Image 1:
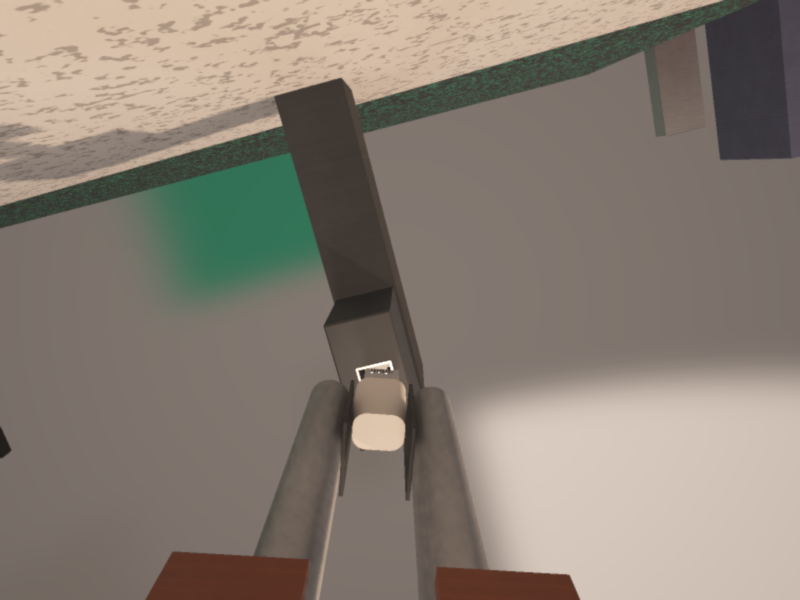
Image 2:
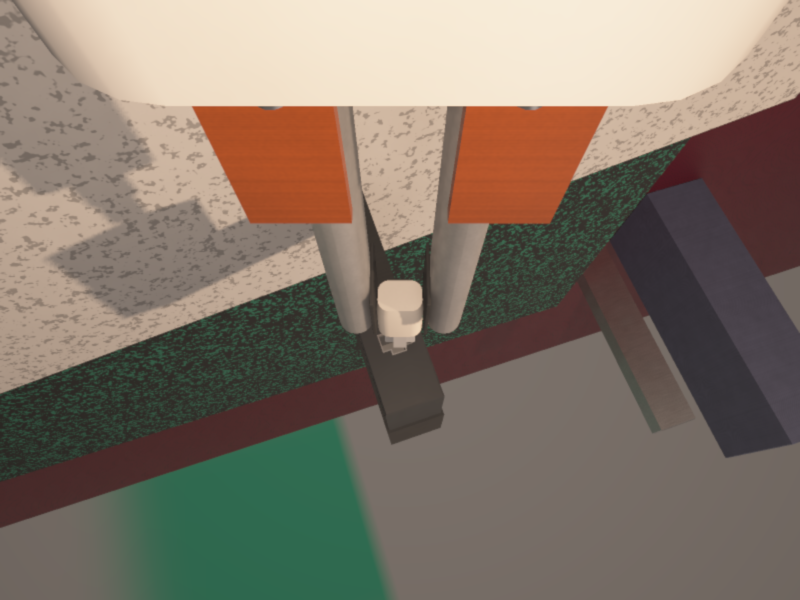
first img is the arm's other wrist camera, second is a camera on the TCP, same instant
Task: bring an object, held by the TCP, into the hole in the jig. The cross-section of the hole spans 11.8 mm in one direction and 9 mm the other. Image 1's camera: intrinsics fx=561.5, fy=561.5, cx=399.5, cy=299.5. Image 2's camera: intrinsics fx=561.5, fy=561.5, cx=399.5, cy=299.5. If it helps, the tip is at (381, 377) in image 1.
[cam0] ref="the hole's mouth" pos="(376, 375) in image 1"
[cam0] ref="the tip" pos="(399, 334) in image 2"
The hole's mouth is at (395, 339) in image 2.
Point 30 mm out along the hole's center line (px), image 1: (370, 411)
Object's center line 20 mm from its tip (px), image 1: (380, 401)
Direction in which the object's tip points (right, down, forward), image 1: [-0.01, -0.24, 0.97]
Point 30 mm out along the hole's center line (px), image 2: (392, 314)
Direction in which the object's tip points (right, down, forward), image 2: [0.00, 0.37, 0.93]
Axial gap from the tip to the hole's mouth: 3.8 mm
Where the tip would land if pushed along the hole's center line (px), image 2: (400, 337)
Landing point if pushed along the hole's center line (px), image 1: (381, 373)

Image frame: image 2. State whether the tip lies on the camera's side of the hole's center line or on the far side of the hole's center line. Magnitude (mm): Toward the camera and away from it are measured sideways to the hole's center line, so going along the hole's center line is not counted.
Far side, 0.5 mm

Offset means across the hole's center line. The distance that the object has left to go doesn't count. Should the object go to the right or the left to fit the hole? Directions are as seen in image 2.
It should go to the left.

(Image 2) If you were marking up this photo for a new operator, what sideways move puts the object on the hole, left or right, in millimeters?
Left, 2.1 mm

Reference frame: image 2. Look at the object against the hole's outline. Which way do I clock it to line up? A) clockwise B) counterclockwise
B

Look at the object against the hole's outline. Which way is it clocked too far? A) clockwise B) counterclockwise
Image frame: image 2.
A

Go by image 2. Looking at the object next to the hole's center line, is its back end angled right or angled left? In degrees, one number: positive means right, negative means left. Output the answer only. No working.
1.5
